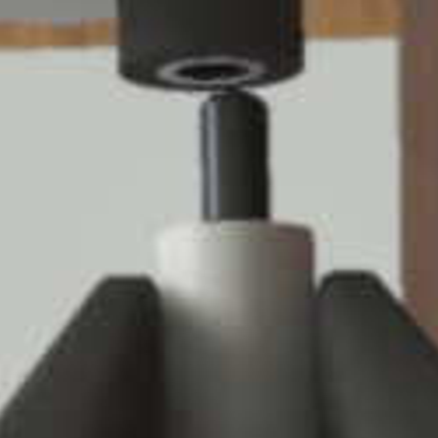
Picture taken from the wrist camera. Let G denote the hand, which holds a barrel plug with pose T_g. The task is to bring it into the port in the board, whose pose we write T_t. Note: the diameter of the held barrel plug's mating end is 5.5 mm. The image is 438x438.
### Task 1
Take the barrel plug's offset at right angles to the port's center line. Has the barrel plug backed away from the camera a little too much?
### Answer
No

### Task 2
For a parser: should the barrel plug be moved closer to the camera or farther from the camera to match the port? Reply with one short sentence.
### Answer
It should be moved farther from the camera.

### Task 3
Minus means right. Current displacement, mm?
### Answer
-1.7 mm
